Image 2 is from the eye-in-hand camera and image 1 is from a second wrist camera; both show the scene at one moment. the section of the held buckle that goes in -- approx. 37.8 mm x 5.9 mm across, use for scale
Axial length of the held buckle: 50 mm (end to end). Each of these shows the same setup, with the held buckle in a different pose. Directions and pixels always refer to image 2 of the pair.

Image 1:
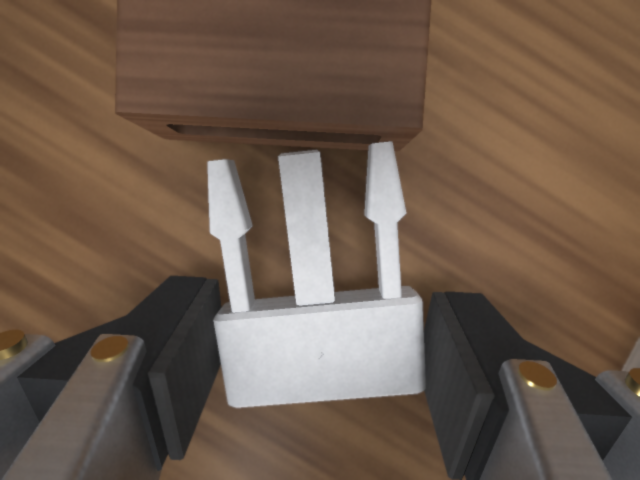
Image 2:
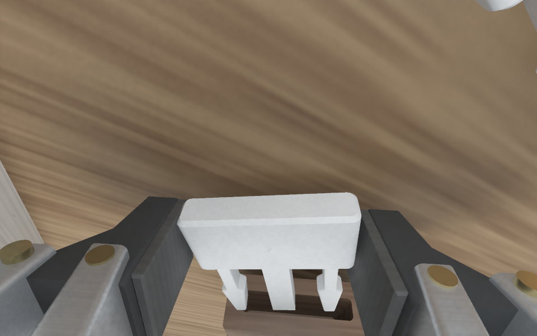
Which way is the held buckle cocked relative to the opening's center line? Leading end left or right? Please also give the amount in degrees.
right, 8°
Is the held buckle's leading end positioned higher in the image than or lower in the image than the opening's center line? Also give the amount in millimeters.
higher, 0.3 mm
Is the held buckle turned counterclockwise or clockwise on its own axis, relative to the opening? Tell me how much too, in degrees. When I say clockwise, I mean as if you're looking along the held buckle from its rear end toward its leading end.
counterclockwise, 1°
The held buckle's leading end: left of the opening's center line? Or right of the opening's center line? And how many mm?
left, 4.7 mm
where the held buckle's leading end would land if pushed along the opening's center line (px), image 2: [283, 304]

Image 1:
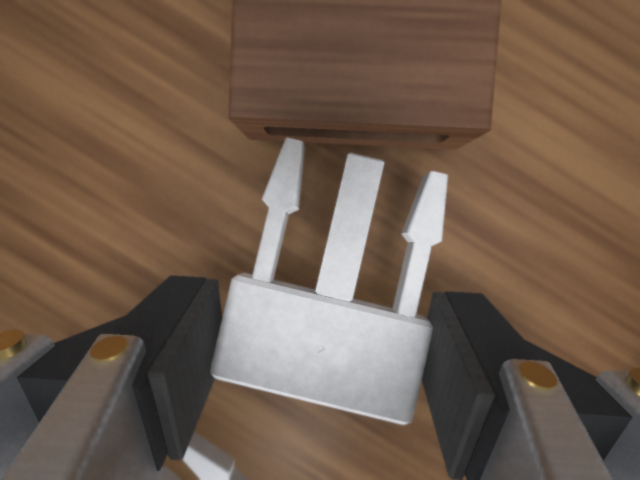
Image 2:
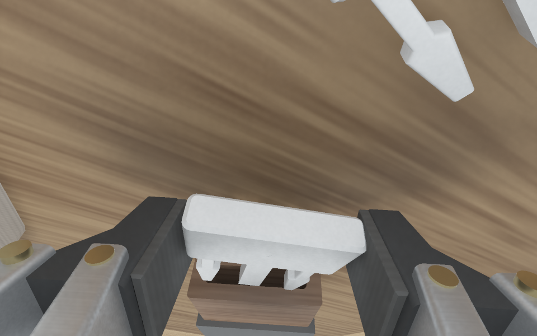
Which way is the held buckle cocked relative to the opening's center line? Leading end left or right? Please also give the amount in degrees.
left, 9°
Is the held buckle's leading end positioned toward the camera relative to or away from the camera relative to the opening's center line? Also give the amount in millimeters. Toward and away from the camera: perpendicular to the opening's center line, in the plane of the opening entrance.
toward, 1.9 mm
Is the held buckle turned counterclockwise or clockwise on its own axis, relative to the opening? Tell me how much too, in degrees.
0°
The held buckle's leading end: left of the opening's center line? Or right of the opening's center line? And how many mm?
left, 2.6 mm
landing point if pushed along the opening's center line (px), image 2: [249, 281]
